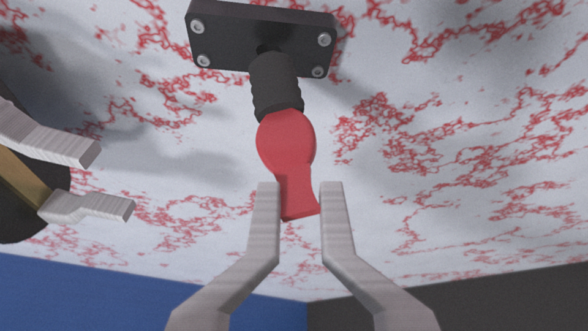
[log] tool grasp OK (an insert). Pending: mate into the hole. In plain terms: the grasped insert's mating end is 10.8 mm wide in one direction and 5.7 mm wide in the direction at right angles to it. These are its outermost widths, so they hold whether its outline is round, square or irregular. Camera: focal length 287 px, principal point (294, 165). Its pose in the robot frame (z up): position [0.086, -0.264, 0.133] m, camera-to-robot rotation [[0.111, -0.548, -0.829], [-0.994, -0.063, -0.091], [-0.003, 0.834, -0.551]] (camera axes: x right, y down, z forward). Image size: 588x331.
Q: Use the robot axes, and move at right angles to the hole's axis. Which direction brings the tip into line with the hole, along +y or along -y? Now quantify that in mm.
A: 0.0 mm
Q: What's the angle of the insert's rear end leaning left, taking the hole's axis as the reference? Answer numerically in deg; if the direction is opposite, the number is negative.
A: -10
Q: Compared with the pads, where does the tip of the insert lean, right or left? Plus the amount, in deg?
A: left, 10 deg
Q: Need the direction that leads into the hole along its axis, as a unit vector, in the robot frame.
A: [0.00, 0.00, -1.00]
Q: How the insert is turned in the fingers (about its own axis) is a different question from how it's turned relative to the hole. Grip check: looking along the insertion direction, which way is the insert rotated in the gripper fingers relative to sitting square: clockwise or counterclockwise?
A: Counterclockwise
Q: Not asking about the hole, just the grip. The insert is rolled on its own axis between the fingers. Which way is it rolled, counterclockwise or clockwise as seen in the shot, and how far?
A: Counterclockwise, 9°
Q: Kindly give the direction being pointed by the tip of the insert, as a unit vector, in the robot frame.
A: [-0.02, 0.18, -0.98]
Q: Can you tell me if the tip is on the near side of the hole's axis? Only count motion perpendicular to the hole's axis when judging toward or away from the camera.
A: yes
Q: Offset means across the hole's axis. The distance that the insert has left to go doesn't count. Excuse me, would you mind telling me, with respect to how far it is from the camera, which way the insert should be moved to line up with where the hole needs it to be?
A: Farther from the camera
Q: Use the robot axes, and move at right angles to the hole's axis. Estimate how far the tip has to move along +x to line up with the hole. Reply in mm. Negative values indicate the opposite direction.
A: -1.8
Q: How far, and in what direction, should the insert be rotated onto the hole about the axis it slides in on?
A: 17 degrees clockwise
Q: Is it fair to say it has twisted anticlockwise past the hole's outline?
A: Yes
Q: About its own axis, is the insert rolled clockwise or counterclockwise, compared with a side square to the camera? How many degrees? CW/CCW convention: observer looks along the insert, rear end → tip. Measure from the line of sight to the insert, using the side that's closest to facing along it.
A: counterclockwise, 4 deg
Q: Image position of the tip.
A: (268, 56)
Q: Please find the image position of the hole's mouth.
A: (269, 51)
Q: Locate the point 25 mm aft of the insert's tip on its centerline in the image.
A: (276, 94)
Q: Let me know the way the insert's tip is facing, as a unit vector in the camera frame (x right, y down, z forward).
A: [-0.18, -0.82, 0.54]
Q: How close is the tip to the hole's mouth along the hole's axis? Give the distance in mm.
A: 6.4 mm
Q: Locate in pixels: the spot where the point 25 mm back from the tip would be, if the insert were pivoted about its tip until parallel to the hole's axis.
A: (265, 94)
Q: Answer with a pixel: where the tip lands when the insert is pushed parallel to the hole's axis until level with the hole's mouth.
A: (269, 48)
